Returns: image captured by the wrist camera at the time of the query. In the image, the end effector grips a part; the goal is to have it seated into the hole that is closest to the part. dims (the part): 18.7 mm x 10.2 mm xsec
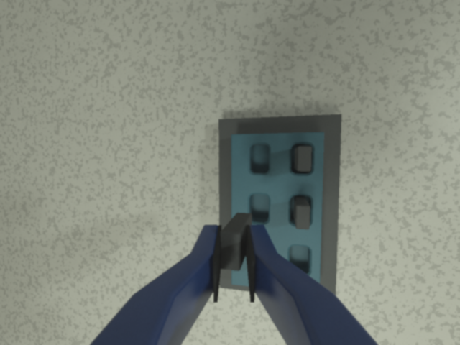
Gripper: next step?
Move the part 0.32 cm to the right. Then slide it straight in.
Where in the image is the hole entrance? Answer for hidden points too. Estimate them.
[258, 208]
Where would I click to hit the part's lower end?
[244, 226]
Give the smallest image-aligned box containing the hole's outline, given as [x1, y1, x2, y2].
[249, 194, 268, 223]
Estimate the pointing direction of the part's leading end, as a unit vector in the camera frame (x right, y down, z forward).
[0.21, -0.07, 0.97]
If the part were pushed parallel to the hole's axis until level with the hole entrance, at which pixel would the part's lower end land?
[255, 207]
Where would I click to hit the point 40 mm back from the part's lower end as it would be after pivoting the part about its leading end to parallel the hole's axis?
[229, 251]
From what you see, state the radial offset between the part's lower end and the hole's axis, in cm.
0.33 cm
